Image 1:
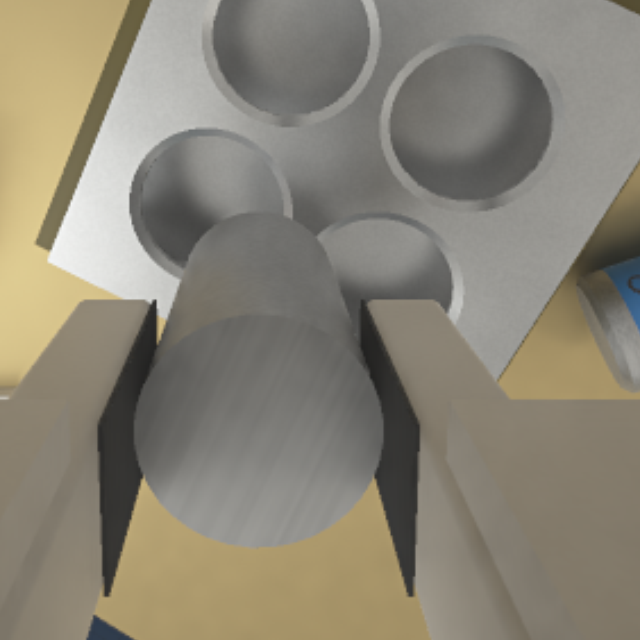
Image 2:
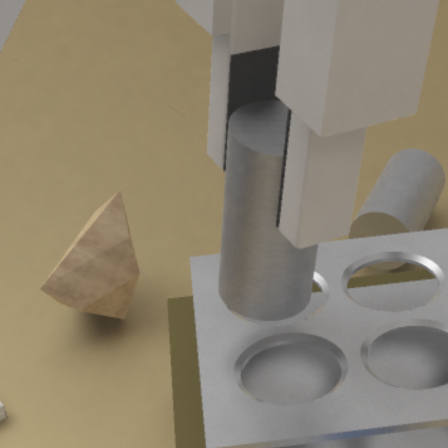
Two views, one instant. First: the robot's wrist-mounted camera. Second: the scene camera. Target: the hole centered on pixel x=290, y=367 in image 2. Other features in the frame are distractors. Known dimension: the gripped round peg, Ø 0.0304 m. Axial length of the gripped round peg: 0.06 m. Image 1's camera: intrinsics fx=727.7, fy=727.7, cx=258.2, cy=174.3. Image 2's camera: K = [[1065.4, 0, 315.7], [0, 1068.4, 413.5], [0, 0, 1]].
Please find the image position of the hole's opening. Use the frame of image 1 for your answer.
(377, 291)
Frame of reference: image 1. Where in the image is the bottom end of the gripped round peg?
(258, 285)
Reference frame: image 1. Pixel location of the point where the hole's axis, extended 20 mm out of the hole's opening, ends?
(380, 333)
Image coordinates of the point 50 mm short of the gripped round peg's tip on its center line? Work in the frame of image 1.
(258, 397)
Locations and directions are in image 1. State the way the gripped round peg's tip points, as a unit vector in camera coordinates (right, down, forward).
[0.00, -0.15, 0.99]
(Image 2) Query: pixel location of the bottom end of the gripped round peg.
(264, 290)
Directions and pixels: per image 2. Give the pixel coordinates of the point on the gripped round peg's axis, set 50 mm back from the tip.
(278, 157)
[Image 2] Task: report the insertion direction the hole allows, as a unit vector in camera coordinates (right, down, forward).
[0.04, 0.74, 0.67]
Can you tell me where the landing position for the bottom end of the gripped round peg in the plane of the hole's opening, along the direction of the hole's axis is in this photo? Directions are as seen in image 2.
(267, 323)
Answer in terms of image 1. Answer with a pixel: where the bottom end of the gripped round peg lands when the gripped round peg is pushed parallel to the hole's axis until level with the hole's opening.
(267, 260)
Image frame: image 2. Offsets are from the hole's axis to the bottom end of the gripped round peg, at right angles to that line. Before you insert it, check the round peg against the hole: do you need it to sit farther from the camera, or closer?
Closer
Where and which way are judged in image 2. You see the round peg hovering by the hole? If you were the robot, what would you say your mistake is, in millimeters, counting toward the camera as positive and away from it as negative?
-24 mm
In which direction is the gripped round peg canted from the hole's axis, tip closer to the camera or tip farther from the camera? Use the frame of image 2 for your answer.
Farther
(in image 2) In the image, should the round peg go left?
No
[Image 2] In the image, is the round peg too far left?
Yes
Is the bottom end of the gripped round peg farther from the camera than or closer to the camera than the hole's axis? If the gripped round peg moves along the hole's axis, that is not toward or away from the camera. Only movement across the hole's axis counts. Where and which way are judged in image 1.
Closer
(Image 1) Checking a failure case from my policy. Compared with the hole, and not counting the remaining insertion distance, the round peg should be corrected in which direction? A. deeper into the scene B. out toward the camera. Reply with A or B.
A
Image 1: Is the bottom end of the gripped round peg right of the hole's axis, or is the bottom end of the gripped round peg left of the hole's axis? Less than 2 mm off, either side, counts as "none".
Left
